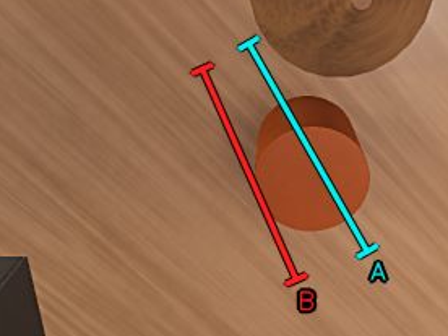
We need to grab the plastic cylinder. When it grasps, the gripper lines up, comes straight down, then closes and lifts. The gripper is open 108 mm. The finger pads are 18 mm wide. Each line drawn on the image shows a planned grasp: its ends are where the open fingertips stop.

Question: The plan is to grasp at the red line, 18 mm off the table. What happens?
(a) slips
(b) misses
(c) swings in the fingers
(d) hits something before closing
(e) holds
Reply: a
